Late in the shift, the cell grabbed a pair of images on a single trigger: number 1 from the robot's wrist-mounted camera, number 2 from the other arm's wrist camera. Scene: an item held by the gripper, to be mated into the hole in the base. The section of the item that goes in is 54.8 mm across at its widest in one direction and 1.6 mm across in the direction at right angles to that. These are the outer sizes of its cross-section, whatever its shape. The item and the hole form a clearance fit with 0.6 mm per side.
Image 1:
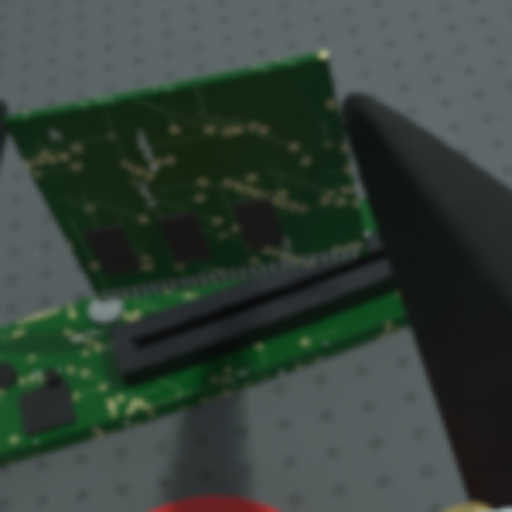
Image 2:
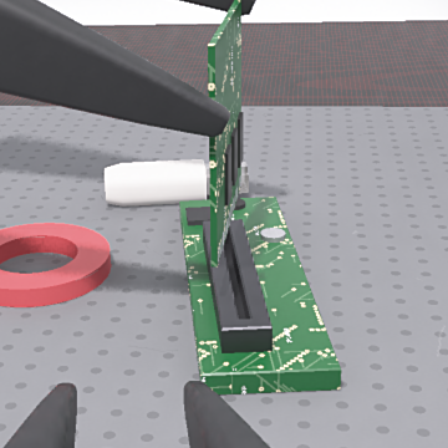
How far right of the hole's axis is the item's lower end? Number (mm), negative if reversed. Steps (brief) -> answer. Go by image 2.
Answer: Lower end at [227, 222], hole at [233, 267]
Gap along the axis ≈ 11.6 mm
Pushed straight in, it lands at [227, 260]
Its miss has a component of 5.7 px left
Scale that way ≈ 3.65 px/mm
Offset = 5.7 / 3.65 = 1.6 mm
Final answer: -1.6
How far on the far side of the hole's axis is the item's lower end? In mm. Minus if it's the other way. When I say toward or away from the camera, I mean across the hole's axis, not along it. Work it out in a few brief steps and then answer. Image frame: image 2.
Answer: Image 2: lower end at [227, 222], hole at [233, 267]
Image 1: lower end at [232, 278], hole at [261, 298]
Let g be the gap along the axis, d the offset away from image 2's camera, and s the offset to the right in image 2
s ≈ -1.6 mm
In image 2 it looks 12.2 mm out along the axis: 0.89 g + 0.45 d = 12.2
In image 1 it looks -4.1 mm across the axis (right is positive): -1.0 d + 0.08 s = -4.1
Solving: g = 11.7 mm, d = 4.0 mm
Final answer: 4.0
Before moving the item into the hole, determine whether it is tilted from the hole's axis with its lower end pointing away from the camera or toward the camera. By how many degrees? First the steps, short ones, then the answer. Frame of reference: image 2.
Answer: If it were straight, the item would be seen about 66° from end-on
It's seen about 66° from end-on
Its top leans 66 - 66 = 0°
Final answer: 0°
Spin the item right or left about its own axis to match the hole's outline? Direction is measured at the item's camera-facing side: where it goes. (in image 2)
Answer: right
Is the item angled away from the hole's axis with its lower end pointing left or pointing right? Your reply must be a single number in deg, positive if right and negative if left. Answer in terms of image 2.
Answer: 0
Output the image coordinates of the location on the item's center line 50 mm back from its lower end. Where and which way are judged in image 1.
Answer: [168, 108]
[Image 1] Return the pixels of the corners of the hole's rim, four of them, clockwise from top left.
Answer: [132, 337], [385, 245], [389, 254], [135, 348]
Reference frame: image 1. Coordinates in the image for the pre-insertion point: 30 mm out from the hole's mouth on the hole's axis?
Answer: [231, 211]
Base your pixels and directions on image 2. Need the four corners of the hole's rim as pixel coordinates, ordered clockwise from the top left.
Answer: [219, 226], [228, 225], [250, 317], [239, 318]
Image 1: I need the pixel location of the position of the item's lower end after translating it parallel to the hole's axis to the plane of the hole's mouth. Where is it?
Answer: [244, 309]
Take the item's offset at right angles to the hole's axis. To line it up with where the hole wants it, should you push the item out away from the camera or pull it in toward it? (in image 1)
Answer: Push out
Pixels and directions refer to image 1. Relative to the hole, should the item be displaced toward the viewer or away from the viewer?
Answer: Away from the viewer
